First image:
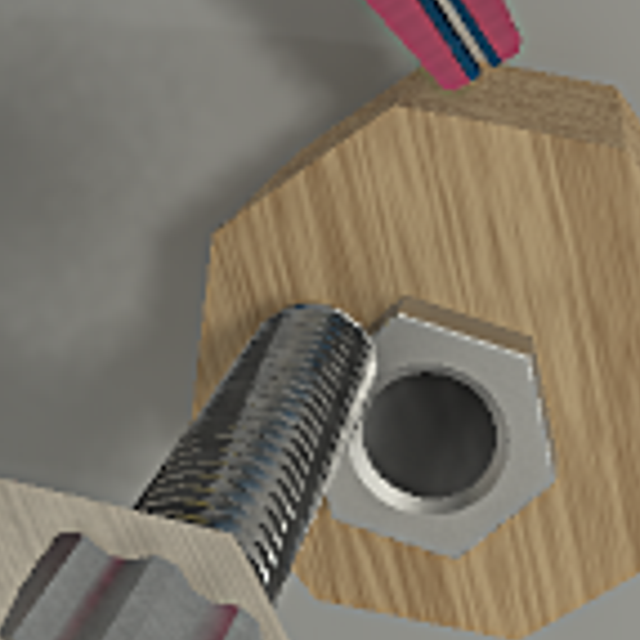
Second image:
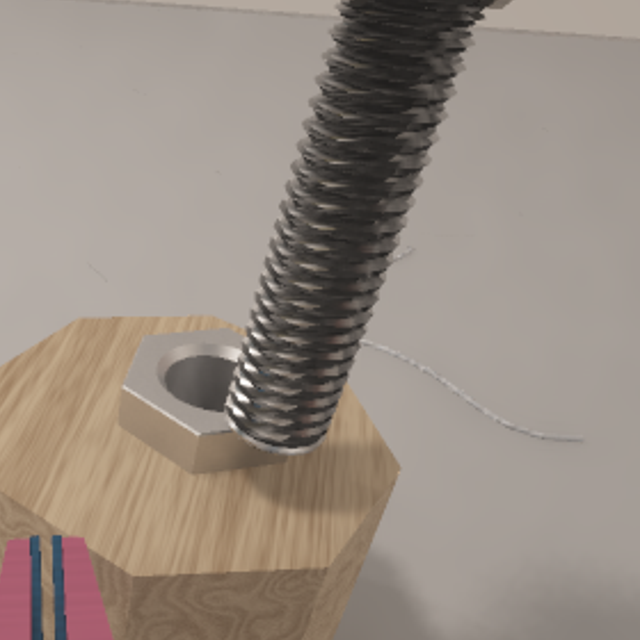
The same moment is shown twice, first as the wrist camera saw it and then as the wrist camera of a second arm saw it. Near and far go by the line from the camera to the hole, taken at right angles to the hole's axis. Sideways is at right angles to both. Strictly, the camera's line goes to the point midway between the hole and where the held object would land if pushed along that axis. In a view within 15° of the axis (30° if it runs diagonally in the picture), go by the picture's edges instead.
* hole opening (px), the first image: (427, 441)
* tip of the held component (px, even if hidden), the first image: (315, 361)
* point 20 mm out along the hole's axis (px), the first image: (413, 492)
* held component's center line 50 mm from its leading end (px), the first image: (228, 512)
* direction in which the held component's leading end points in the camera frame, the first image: [0.19, -0.50, 0.84]
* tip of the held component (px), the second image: (273, 424)
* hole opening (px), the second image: (215, 375)
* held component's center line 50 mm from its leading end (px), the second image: (355, 174)
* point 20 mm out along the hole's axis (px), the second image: (230, 294)
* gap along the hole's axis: 3.2 mm
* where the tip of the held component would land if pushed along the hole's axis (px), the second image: (270, 437)
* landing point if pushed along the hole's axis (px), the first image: (318, 354)
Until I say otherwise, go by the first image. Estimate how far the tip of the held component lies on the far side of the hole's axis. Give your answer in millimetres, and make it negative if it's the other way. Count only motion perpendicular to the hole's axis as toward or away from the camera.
-6.3
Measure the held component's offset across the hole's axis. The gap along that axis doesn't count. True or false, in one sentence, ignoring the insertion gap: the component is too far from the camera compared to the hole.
False, it is not too far from the camera.
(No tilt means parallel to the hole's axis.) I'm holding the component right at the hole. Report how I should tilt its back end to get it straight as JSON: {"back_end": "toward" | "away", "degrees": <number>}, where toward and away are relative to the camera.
{"back_end": "toward", "degrees": 4}
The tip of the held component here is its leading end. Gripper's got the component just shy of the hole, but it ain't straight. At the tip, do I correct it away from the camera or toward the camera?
Away
